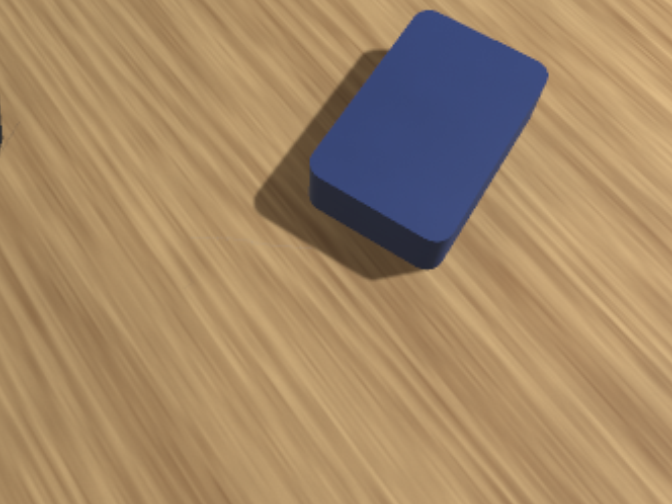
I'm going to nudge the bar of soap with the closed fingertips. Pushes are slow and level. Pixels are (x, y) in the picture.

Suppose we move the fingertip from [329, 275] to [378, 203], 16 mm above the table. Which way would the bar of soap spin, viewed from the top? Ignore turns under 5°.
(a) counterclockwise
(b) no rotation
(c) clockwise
b

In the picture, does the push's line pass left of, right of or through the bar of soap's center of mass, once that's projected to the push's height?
Through it

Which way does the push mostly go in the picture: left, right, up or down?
up
